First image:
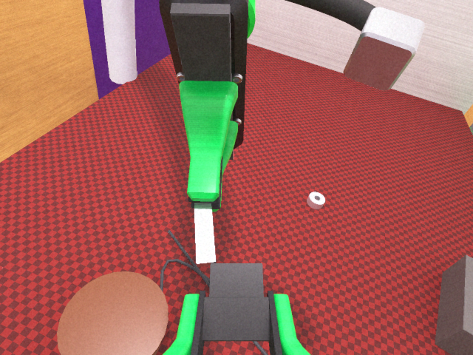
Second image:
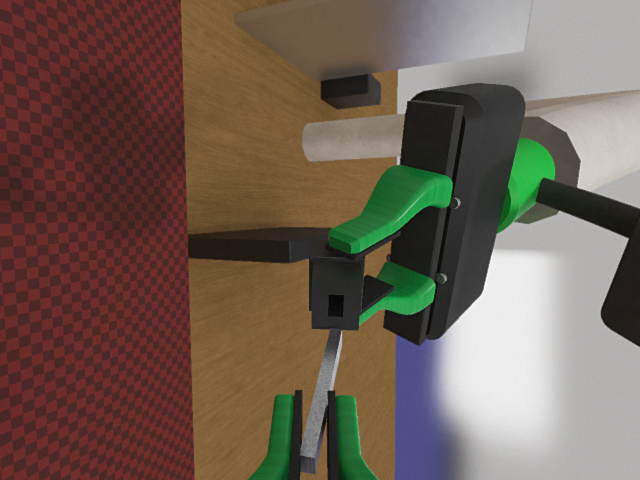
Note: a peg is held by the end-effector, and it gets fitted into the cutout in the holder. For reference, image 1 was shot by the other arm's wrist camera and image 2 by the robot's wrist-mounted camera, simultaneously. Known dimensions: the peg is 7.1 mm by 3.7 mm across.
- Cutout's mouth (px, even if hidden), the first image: (236,266)
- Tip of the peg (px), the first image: (206,264)
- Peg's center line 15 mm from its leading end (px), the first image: (204,227)
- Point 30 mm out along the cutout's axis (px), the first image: (236,193)
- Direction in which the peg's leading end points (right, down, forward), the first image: [0.11, 0.81, -0.57]
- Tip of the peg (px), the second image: (336,336)
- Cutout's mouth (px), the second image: (335,305)
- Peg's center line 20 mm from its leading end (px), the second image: (324,389)
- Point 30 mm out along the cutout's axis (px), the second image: (335,379)
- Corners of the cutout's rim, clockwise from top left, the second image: (328,294), (344,295), (342,316), (327,316)
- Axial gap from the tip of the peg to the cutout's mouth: 0.08 cm
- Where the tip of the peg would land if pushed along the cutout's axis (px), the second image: (336,335)
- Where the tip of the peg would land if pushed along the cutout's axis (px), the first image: (206,266)
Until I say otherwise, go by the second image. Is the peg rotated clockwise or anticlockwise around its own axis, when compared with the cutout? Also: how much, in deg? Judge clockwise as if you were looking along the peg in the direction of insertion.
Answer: 1° anticlockwise
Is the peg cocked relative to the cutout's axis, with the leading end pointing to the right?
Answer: Yes
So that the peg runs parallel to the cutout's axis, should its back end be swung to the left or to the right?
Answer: Right
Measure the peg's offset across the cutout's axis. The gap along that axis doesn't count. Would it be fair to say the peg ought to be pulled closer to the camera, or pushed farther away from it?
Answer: pulled
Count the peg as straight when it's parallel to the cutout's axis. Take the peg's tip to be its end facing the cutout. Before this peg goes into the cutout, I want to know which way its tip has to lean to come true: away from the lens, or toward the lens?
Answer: Away from the lens
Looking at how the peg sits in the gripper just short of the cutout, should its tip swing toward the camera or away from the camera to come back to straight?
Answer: Its tip should swing 6° away from the camera.
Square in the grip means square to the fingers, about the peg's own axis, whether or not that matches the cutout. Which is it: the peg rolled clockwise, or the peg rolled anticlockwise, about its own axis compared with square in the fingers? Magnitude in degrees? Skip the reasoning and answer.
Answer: 2° anticlockwise
